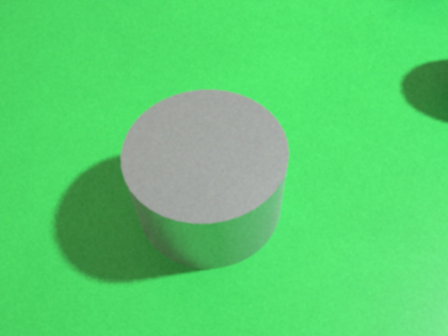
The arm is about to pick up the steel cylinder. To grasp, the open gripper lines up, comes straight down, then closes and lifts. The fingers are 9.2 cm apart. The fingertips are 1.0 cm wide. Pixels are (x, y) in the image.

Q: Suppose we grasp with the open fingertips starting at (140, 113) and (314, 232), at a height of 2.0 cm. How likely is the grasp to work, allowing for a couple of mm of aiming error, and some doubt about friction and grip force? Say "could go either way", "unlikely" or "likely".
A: likely
